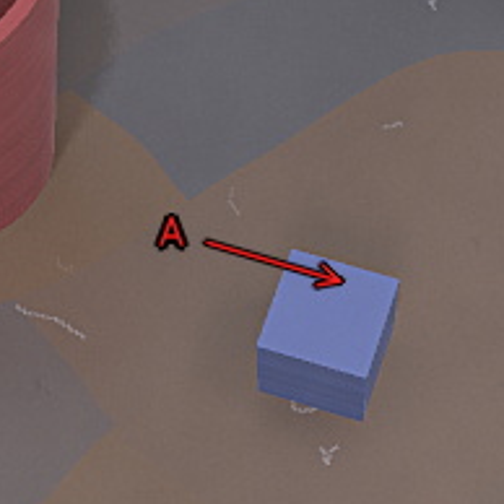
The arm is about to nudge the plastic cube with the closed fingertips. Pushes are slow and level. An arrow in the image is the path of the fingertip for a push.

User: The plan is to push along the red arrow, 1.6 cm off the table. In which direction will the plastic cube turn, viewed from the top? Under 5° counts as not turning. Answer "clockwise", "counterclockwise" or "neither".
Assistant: clockwise
